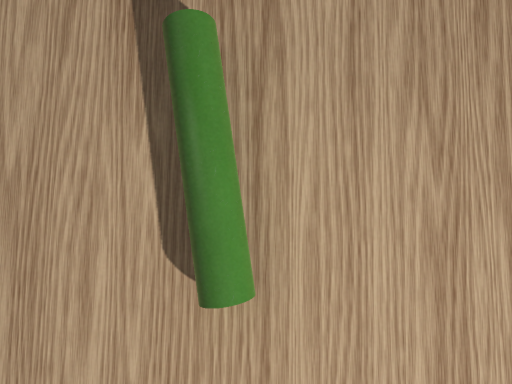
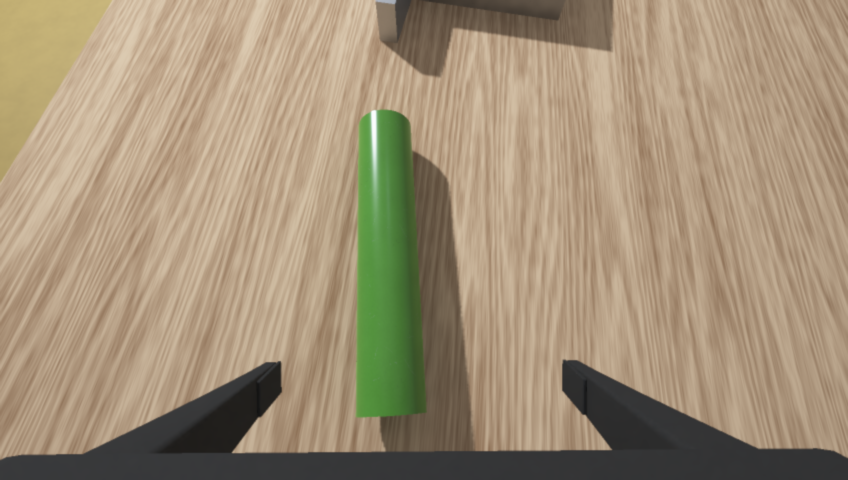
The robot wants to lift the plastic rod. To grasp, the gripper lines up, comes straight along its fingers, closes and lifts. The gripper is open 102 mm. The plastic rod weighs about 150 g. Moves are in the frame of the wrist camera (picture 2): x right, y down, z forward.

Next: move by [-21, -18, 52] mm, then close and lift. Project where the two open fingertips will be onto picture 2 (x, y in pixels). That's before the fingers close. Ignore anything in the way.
[278, 303] and [482, 302]

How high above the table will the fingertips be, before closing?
34 mm

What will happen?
It slips out of the fingers as they lift.
